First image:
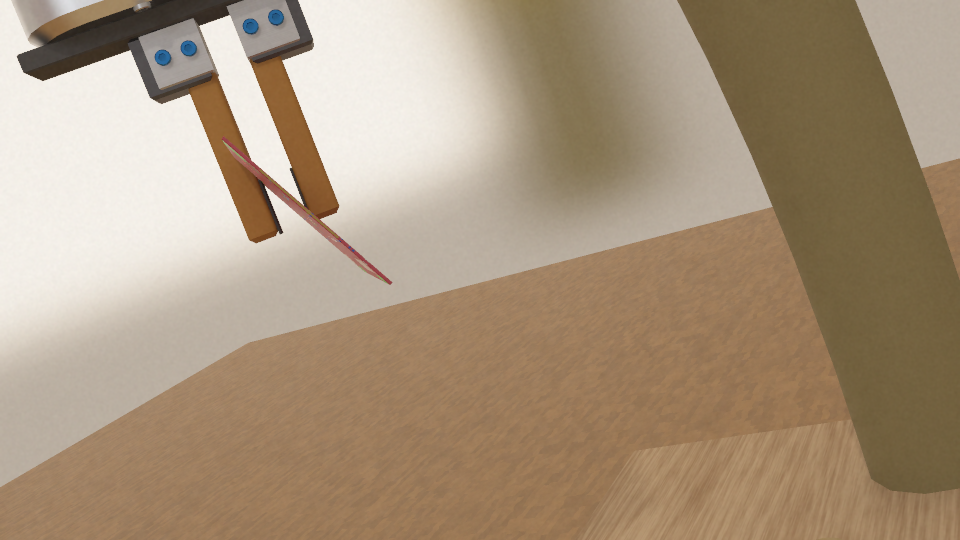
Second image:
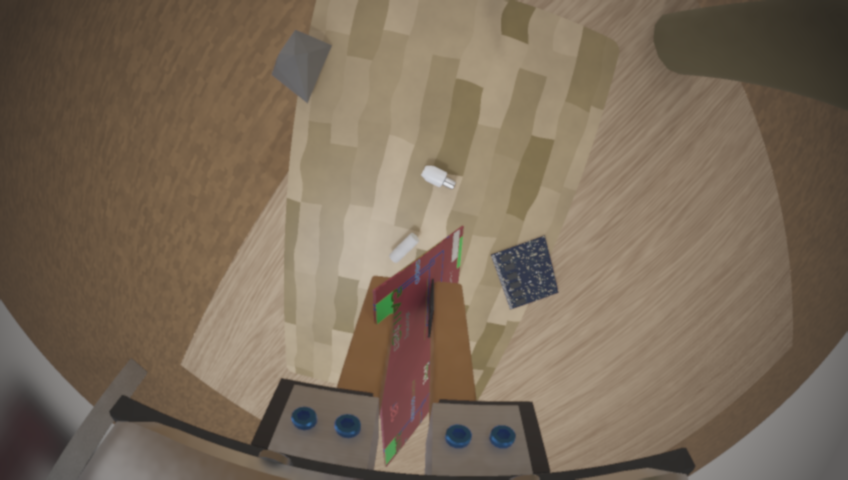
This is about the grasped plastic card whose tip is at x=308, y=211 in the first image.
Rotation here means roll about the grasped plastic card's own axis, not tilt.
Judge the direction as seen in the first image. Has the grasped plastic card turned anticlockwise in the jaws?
Yes
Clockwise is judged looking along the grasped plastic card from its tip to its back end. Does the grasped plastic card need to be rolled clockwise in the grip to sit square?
Yes
